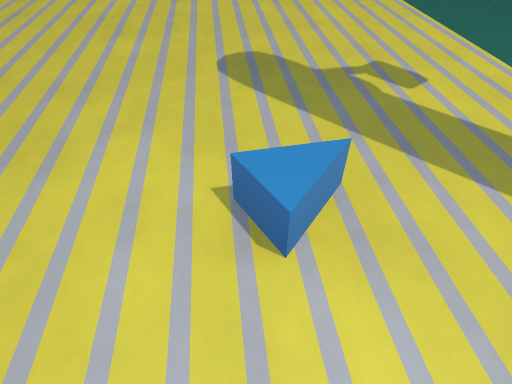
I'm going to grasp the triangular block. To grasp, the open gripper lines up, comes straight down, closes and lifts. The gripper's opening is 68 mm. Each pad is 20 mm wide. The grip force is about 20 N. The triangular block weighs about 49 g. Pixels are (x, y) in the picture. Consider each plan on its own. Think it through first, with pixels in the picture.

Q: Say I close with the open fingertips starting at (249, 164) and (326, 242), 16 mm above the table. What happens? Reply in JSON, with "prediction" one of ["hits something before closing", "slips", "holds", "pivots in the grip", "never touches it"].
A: Way in: clear.
The fingers overlap it by 18 mm from their tips.
Width at the pads: 47 mm
Once gripped, the pads press on it about 20° from head-on.
Weight: about 49 g
Center of mass: (289, 188), 7 mm horizontally from the middle of where it's gripped
The pads can hold that.
Answer: {"prediction": "holds"}

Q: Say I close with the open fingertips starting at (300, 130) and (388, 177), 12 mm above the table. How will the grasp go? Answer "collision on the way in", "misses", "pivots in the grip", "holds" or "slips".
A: Way in: clear.
Between the pads: nothing. They close 3 mm to the side of it.
Answer: misses
